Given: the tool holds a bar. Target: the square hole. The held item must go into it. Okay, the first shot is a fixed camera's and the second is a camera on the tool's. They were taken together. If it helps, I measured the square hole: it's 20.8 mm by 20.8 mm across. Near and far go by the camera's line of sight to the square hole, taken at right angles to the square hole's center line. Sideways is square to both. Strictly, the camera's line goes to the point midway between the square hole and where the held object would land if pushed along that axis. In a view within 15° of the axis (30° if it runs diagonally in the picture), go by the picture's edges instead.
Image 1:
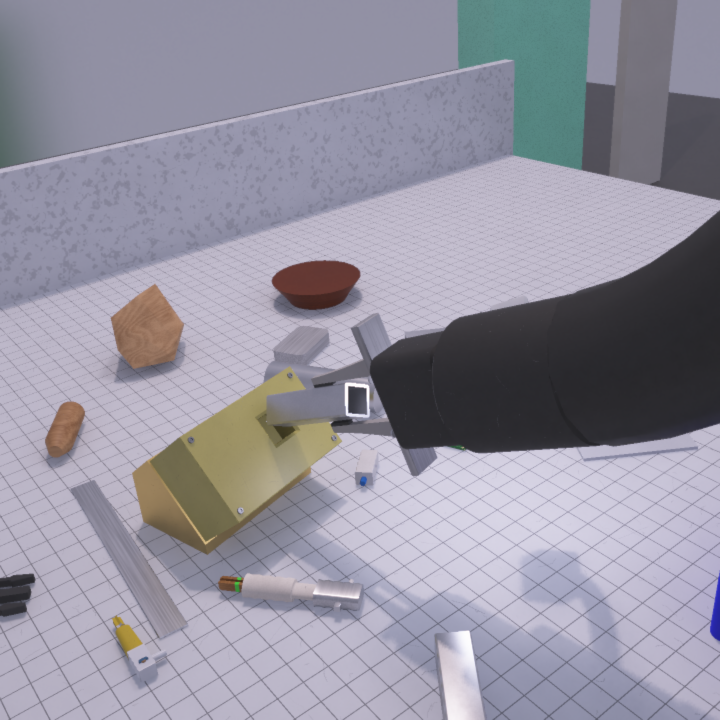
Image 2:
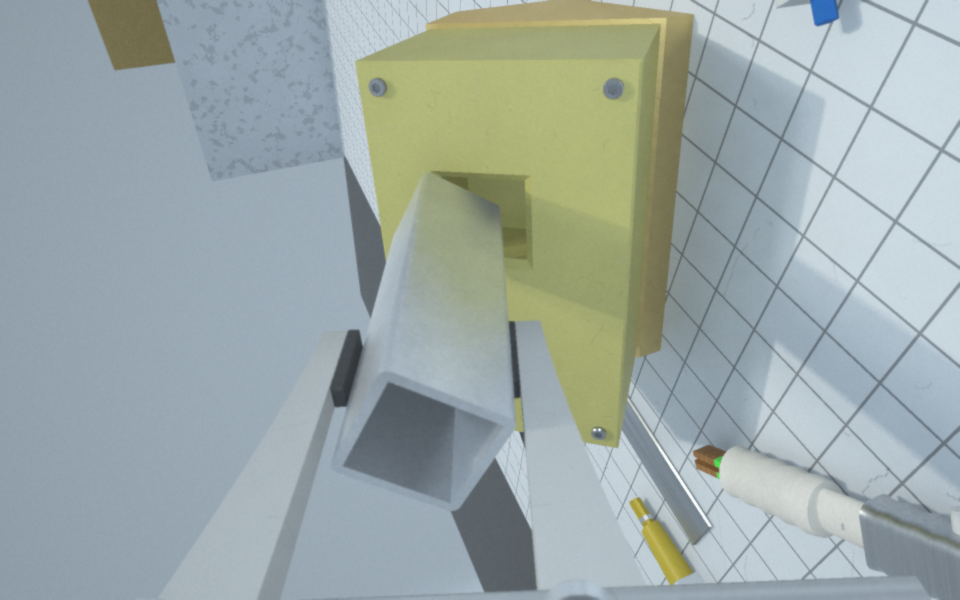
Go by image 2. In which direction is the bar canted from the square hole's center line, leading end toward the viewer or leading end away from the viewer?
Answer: away
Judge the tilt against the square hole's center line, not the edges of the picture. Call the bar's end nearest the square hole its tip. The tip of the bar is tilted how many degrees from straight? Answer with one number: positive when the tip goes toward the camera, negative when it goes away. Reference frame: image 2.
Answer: -11°
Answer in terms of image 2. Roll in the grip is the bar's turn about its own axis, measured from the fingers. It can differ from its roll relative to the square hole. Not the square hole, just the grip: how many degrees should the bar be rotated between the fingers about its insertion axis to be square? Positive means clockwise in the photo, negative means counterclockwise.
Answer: -30°
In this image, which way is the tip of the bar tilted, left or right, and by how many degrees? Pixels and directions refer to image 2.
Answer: Left, 14 degrees
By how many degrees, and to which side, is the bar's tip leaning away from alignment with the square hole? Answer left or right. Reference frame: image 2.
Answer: 14 degrees, left
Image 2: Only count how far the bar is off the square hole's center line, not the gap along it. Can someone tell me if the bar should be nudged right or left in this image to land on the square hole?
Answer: It should be nudged right.
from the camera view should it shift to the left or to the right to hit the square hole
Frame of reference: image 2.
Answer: to the right
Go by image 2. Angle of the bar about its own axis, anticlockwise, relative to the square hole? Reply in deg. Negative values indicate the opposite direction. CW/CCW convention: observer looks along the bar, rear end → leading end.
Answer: -30
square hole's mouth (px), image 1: (278, 424)
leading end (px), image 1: (278, 410)
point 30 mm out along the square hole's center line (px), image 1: (301, 407)
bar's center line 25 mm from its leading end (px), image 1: (303, 407)
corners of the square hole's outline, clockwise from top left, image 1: (258, 418), (279, 404), (297, 429), (276, 444)
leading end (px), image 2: (446, 224)
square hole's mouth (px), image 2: (482, 221)
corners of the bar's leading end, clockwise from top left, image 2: (424, 170), (502, 207), (465, 274), (390, 241)
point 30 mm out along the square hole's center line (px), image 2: (438, 280)
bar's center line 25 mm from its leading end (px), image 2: (440, 274)
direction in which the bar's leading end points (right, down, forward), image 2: [0.00, -0.51, 0.86]
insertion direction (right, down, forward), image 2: [0.31, -0.50, 0.81]
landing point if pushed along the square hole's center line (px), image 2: (455, 213)
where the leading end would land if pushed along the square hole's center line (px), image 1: (273, 414)
